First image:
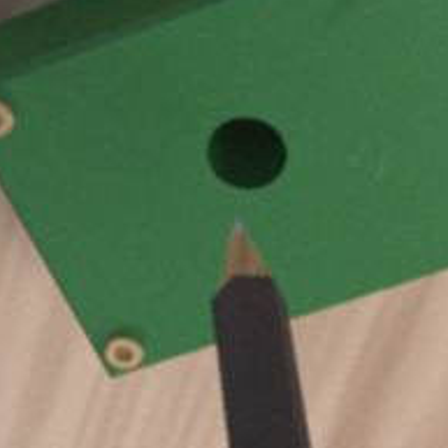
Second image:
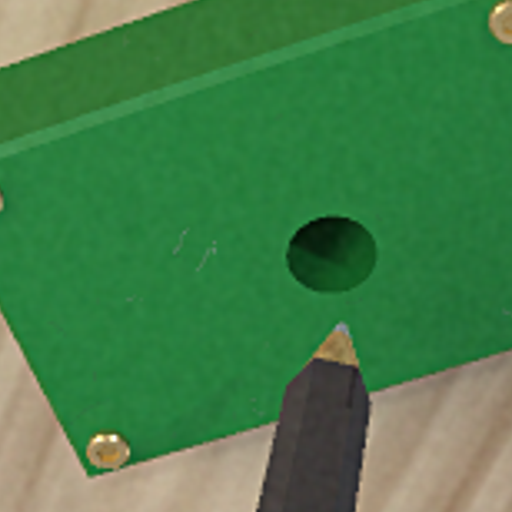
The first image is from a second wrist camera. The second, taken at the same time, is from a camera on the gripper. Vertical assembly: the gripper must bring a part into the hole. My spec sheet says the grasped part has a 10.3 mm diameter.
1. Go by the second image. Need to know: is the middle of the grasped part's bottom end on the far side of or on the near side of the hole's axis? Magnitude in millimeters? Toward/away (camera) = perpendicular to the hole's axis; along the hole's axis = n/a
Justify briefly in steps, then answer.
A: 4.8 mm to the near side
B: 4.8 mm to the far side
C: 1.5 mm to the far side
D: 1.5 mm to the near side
The second image: leading end at [342, 326], hole at [331, 255]
The first image: leading end at [237, 223], hole at [246, 153]
Let g be the gap along the axis, d the offset away from the second image's camera, and s the offset to the right in the second image
s ≈ 0.4 mm
In the second image it looks 9.0 mm out along the axis: 0.54 g + 0.84 d = 9.0
In the first image it looks 9.9 mm out along the axis: 0.45 g - 0.85 d + 0.27 s = 9.9
Solving: g = 19.0 mm, d = -1.5 mm
Answer: D

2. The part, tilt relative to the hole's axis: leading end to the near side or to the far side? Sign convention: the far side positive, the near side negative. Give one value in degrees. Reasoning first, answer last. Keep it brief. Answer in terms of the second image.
If it were straight, the part would be seen about 35° from end-on
It's seen about 27° from end-on
Its back end leans 35 - 27 = 8° to the near side, so its leading end points to the far side
Answer: 8

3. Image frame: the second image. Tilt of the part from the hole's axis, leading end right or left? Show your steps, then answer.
Leading end at [342, 326]
30 mm back along its center line: [318, 447]
If it were straight, that would be at [357, 478]
The difference has a component of 35.6 px left
At about 8.89 px/mm, that's 35.6 / 8.89 = 4.0 mm
Its back end leans asin(4.0 / 30) = 8° that way, so its leading end points right
Answer: right

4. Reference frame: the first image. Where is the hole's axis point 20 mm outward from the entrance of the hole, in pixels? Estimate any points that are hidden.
[237, 217]

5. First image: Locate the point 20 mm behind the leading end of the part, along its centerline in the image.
[250, 312]

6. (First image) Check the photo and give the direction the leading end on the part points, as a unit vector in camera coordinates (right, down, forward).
[-0.16, -0.65, 0.74]

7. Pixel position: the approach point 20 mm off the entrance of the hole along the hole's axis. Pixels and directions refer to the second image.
[340, 341]

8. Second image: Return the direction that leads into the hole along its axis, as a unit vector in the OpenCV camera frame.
[-0.01, -0.55, 0.83]

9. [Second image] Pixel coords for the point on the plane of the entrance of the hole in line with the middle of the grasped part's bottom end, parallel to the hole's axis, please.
[333, 245]

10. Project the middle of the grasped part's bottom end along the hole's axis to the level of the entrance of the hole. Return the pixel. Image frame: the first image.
[246, 162]
